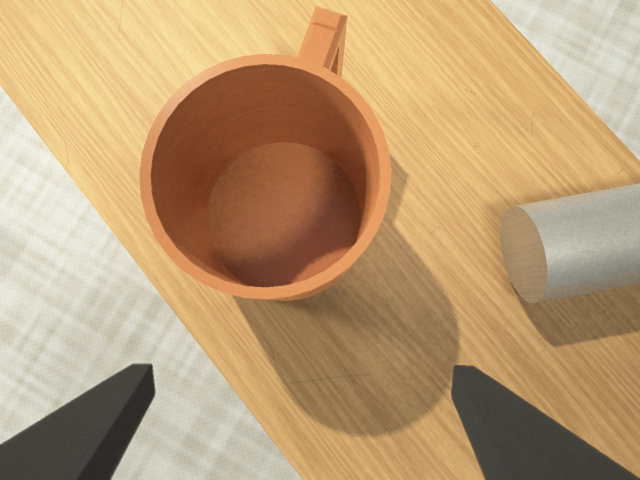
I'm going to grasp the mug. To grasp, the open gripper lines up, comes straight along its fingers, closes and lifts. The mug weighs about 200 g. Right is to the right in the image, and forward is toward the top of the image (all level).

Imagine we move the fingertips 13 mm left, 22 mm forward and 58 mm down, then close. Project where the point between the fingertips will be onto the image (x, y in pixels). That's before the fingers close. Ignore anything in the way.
(270, 288)

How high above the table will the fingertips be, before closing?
60 mm

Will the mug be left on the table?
Yes.

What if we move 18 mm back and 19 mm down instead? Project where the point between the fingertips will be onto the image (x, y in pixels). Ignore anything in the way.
(305, 439)

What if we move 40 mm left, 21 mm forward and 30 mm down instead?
(167, 287)

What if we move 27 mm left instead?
(180, 379)

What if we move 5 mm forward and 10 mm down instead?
(304, 350)
